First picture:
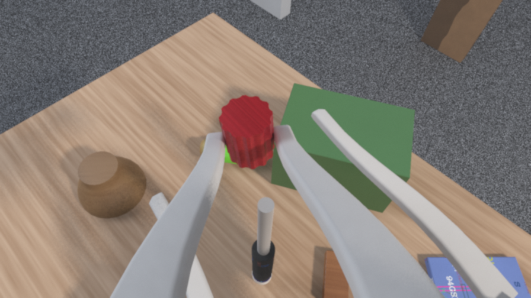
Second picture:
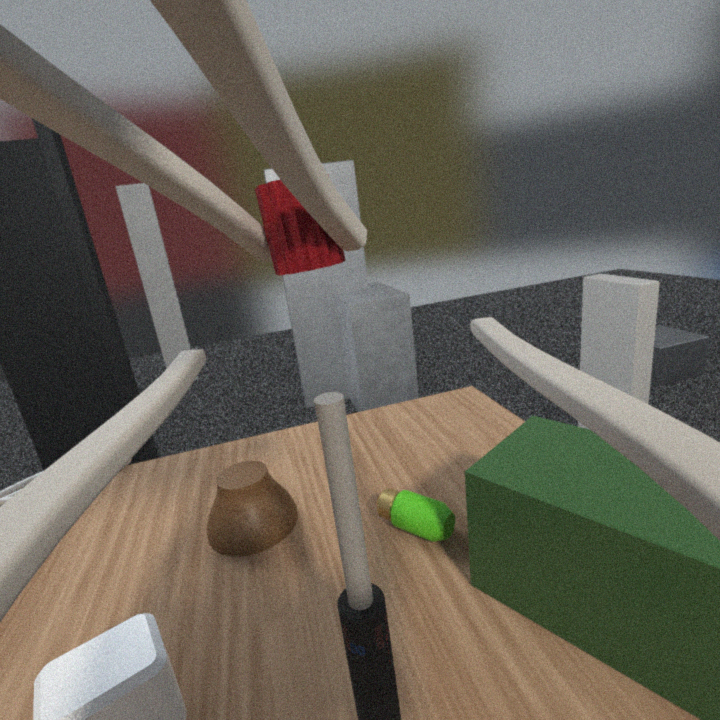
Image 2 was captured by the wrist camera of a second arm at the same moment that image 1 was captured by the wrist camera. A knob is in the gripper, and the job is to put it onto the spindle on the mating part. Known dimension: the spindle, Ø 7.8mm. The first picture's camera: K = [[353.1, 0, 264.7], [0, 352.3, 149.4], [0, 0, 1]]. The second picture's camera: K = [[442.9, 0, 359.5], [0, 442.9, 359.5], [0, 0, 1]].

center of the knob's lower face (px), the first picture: (251, 148)
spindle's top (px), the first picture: (265, 204)
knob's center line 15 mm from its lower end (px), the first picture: (247, 126)
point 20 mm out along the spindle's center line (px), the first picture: (267, 185)
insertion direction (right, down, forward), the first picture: [-0.02, 0.54, 0.84]
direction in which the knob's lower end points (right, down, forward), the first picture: [0.05, 0.53, 0.85]
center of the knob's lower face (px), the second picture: (310, 267)
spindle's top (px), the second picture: (328, 398)
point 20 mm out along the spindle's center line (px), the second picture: (317, 324)
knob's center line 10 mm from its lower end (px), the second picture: (302, 229)
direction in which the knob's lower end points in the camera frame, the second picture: [0.19, 0.94, 0.29]
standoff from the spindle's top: 32.6 mm
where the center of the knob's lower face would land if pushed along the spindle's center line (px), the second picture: (328, 381)
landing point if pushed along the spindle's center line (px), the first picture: (251, 185)

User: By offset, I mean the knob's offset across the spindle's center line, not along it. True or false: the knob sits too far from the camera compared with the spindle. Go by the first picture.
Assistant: True

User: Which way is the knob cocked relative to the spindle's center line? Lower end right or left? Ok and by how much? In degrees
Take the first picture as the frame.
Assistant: 4 degrees right

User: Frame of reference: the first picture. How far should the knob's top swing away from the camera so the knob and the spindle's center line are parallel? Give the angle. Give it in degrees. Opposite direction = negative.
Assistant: 0

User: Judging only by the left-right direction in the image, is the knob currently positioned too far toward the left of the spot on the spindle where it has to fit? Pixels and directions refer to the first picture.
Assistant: Yes

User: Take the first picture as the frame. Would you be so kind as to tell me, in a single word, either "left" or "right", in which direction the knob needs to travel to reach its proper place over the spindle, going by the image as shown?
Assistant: right

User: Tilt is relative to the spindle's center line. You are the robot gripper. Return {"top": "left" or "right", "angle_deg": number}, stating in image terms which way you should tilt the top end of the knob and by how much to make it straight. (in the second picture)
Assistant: {"top": "right", "angle_deg": 4}

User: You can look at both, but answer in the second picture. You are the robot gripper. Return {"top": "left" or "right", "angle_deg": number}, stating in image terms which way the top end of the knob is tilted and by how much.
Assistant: {"top": "left", "angle_deg": 4}
